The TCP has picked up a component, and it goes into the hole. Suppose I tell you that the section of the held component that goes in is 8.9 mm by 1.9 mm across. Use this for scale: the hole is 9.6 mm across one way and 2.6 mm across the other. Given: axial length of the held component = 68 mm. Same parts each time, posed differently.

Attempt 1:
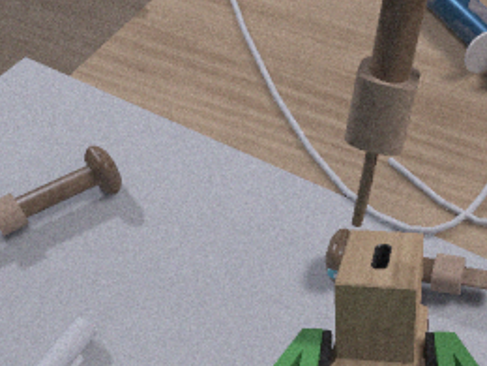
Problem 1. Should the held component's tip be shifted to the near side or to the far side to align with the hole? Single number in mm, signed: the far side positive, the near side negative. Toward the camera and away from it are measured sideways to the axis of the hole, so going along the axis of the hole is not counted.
0
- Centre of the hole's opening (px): [381, 256]

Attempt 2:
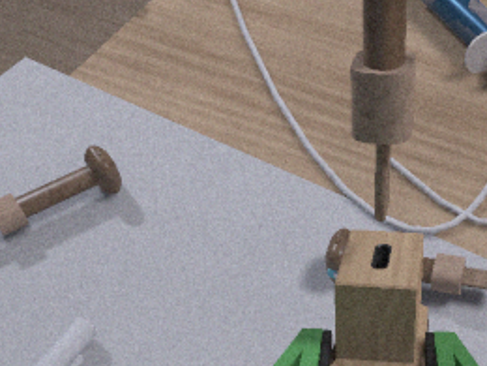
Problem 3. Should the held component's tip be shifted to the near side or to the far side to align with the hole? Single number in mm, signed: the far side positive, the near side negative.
0
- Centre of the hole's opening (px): [381, 256]

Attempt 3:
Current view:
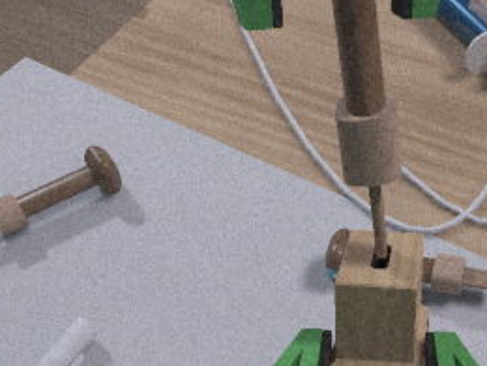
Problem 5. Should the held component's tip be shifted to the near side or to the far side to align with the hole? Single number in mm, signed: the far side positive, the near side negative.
0
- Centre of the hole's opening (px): [381, 256]
